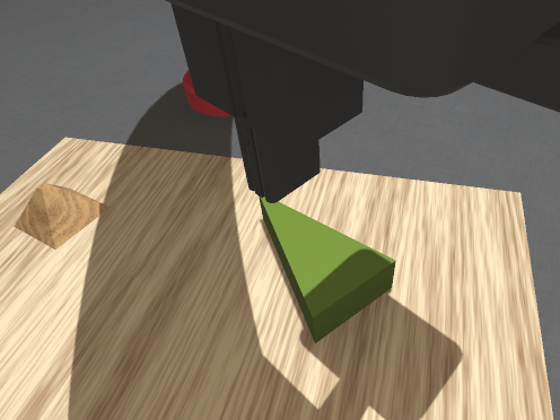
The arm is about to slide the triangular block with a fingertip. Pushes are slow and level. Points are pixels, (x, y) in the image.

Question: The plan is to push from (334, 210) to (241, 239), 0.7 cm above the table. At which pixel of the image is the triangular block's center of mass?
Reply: (319, 264)

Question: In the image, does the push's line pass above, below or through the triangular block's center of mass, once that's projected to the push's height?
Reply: Above it

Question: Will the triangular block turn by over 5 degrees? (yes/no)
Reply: yes
